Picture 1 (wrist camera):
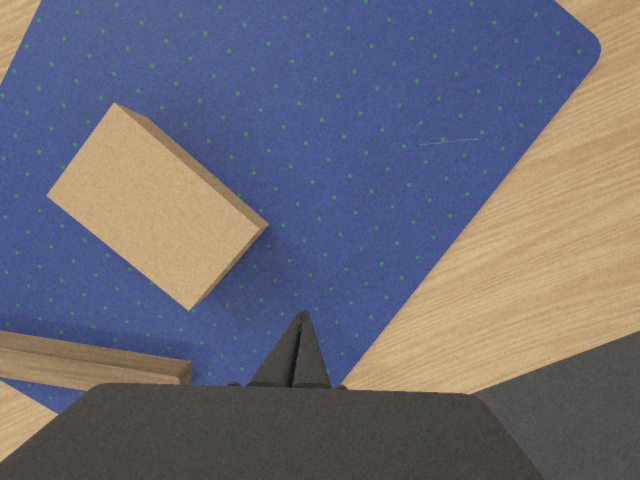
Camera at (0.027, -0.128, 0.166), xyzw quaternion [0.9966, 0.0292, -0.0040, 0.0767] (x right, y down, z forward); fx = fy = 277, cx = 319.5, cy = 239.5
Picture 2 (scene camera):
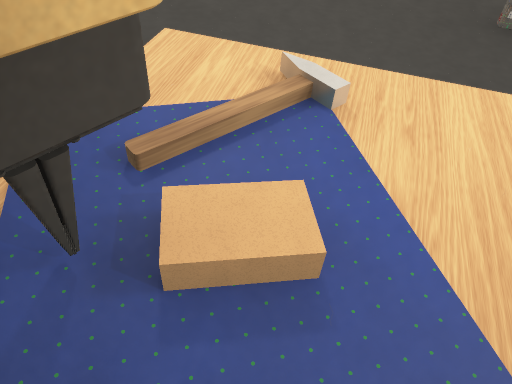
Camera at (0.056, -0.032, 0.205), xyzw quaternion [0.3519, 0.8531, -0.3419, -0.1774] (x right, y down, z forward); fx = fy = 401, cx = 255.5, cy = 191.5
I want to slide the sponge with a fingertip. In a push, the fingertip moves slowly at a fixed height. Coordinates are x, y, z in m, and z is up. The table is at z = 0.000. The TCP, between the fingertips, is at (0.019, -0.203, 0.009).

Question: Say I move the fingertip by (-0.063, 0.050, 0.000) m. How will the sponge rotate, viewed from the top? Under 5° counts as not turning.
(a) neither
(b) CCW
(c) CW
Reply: a

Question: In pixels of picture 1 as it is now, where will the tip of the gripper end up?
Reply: (198, 232)
